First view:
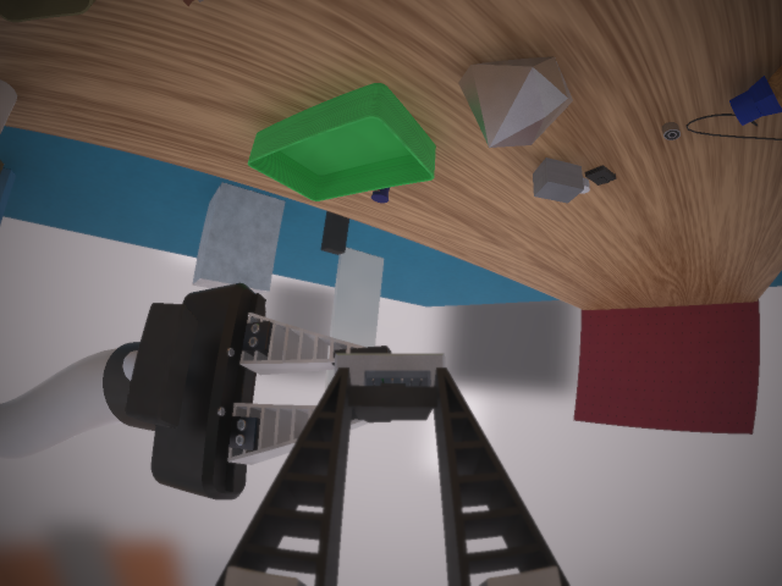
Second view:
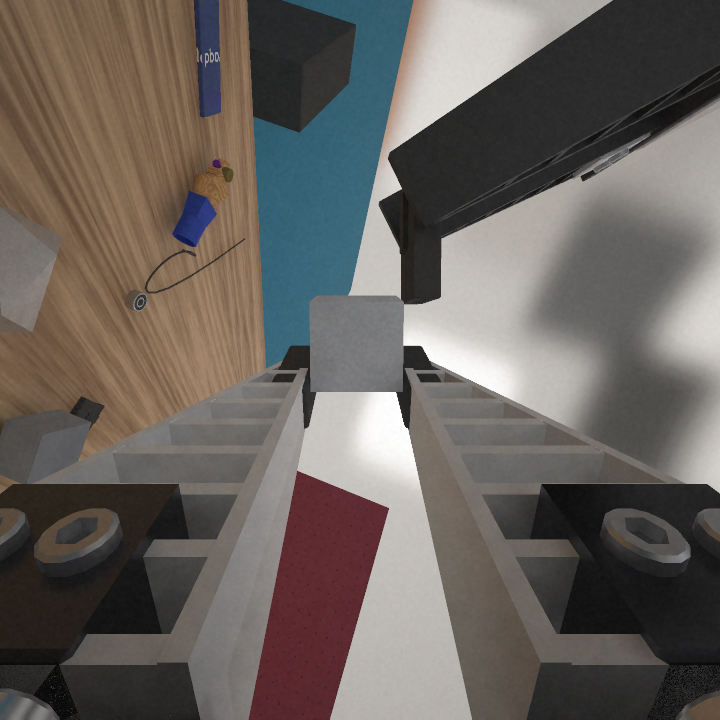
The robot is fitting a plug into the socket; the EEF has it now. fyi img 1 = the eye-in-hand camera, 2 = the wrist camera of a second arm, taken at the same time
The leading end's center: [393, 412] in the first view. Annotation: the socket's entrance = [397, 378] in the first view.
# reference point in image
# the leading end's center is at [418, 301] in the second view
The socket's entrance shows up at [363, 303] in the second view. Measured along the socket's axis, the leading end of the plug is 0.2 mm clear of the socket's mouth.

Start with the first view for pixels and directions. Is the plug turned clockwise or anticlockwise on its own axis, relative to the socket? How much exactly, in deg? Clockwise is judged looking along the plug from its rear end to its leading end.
Clockwise, 1 degree
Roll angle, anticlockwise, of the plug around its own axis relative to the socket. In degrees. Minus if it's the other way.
-1
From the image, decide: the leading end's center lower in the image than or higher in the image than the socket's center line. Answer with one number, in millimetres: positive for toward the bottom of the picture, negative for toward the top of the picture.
15
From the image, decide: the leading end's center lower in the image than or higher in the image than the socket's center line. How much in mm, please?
Lower, 15 mm
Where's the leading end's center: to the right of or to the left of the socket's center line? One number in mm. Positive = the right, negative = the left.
-2
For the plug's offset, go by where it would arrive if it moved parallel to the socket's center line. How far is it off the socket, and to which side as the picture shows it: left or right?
2 mm to the left
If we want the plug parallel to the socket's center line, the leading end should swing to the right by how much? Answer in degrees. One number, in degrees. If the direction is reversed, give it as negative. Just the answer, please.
0
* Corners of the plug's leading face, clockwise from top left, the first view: [359, 404], [426, 405], [427, 420], [358, 419]
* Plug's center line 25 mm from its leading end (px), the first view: [392, 399]
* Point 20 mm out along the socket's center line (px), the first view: [398, 364]
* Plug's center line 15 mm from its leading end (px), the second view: [418, 246]
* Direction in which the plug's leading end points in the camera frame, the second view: [0.01, 1.00, 0.10]
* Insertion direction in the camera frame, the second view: [0.00, 1.00, 0.09]
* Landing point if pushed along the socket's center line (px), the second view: [418, 302]
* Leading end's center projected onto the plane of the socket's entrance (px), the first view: [393, 412]
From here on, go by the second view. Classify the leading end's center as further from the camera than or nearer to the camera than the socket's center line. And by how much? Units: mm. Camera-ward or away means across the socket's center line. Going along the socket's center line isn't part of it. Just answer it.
0 mm
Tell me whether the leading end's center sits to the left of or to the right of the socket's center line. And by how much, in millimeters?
Right, 15 mm
